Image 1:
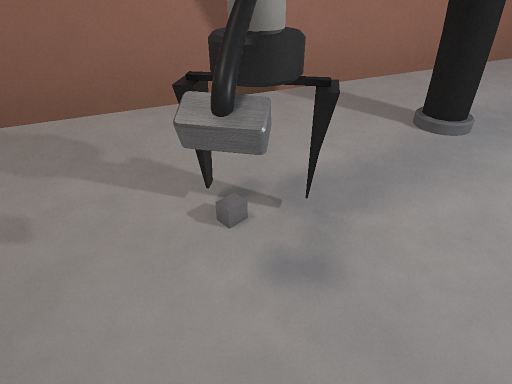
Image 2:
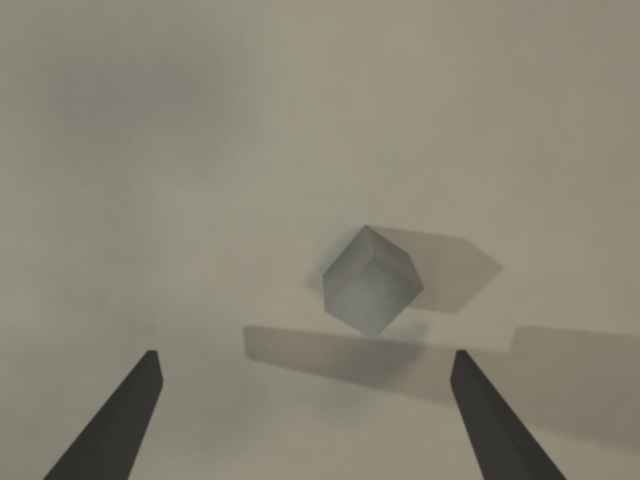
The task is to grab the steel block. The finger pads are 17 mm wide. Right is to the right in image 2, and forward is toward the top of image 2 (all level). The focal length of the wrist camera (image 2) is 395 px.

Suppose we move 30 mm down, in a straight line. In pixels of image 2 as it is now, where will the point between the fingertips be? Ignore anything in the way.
(308, 313)

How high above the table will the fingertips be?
-11 mm

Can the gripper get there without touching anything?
No.
